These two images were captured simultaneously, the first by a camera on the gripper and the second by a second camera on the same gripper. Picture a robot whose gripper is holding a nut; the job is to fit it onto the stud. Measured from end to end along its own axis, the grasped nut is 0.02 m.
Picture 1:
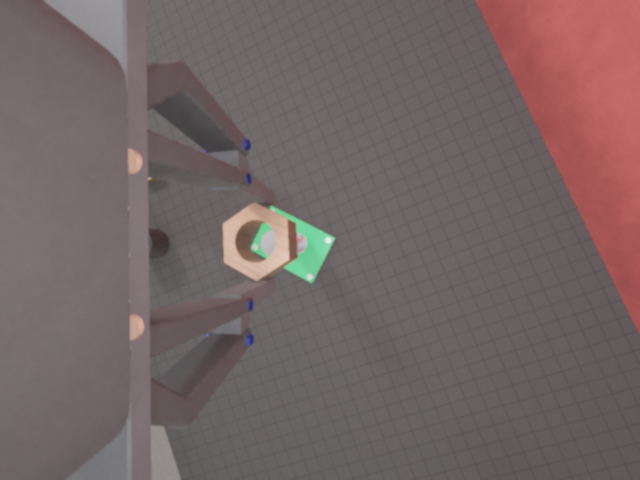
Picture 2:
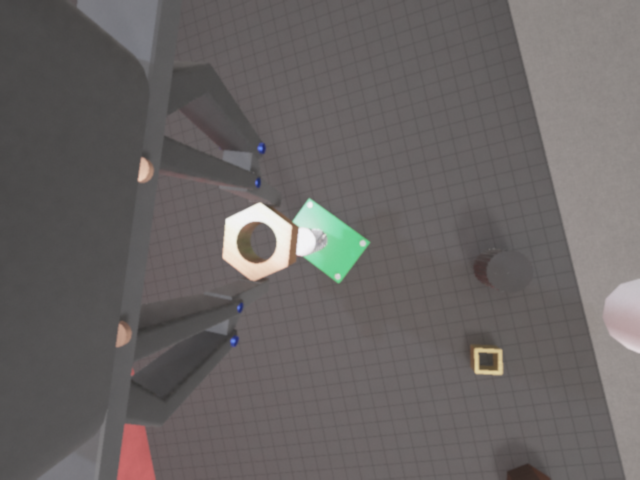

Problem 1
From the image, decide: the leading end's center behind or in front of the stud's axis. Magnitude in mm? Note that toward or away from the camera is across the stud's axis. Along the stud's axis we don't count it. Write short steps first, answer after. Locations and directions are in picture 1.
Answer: Picture 1: leading end at [268, 242], stud at [273, 242]
Picture 2: leading end at [268, 240], stud at [301, 241]
Let g be the gap along the axis, d the offset away from picture 1's camera, and s the offset downward in picture 1
s ≈ -0.5 mm
In picture 1 it looks 3.2 mm out along the axis: 0.32 g + 0.95 d = 3.2
In picture 2 it looks 21.1 mm out along the axis: 0.21 g - 0.94 d - 0.28 s = 21.1
Solving: g = 45.8 mm, d = -12.1 mm
=> 12.1 mm in front

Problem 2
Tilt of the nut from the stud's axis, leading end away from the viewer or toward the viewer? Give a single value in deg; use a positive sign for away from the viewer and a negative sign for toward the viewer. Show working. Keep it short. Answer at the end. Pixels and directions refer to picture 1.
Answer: Leading end at [268, 242]
20 mm back along its center line: [255, 241]
If it were straight, that would be at [255, 241]
The difference has a component of 0.2 px away from the viewer
At about 1.68 px/mm, that's 0.2 / 1.68 = 0.1 mm
Its tail end leans asin(0.1 / 20) = 0° that way
=> 0

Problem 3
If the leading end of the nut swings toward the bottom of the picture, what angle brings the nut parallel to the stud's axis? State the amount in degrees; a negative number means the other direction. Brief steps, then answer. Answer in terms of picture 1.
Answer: Leading end at [268, 242]
20 mm back along its center line: [255, 241]
If it were straight, that would be at [255, 241]
The difference has a component of 0.7 px toward the top of the picture
At about 1.78 px/mm, that's 0.7 / 1.78 = 0.4 mm
Its tail end leans asin(0.4 / 20) = 1° that way, so its leading end points toward the bottom of the picture
=> -1

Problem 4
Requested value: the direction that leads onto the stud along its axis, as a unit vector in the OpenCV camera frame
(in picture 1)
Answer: [0.16, 0.02, 0.99]

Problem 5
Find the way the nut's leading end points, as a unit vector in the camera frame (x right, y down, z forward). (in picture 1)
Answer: [0.17, 0.04, 0.98]

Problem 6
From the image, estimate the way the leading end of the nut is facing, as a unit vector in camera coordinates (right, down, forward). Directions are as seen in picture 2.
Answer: [0.15, -0.03, 0.99]

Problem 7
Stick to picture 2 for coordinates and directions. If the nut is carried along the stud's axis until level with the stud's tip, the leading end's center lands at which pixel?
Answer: [287, 239]

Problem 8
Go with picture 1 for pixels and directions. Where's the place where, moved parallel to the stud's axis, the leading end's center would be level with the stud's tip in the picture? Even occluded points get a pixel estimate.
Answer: [287, 242]
